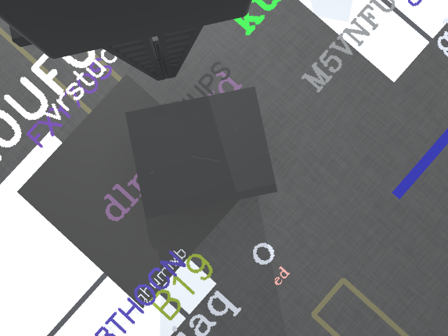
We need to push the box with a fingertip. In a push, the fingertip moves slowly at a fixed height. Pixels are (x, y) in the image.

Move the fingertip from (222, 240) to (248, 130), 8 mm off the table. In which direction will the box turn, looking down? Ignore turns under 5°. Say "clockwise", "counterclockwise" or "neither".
counterclockwise
